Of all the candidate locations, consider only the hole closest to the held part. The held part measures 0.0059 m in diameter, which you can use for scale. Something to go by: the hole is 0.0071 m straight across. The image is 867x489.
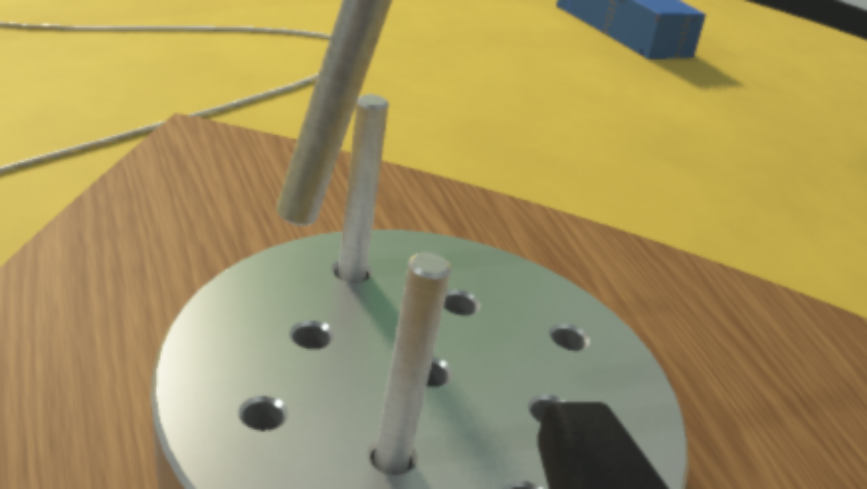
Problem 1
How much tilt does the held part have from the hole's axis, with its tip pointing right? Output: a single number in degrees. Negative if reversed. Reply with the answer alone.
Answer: -12.6
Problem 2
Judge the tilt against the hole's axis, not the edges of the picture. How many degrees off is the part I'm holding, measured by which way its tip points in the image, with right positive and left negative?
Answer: -12.6°
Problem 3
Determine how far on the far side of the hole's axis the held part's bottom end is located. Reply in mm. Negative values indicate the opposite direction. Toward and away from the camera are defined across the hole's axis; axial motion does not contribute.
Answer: -1.9
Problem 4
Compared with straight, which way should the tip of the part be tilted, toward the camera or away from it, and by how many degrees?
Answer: Away from the camera, 7.0°
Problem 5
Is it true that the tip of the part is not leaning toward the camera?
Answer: No
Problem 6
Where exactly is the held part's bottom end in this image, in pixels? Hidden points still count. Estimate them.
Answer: [294, 217]
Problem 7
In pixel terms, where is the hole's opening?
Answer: [263, 413]
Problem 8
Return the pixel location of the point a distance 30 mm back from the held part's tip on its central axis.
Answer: [362, 14]
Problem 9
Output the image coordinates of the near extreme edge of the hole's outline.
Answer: [262, 428]
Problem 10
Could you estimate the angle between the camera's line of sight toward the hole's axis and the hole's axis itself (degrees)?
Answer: 45.3°
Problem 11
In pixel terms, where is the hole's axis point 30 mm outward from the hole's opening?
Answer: [271, 268]
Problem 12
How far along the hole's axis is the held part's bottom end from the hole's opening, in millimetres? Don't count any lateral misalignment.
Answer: 40.2 mm
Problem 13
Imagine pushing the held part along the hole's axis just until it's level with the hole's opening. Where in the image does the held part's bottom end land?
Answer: [280, 422]
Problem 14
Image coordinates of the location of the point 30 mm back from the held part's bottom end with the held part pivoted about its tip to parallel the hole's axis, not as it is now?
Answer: [310, 12]
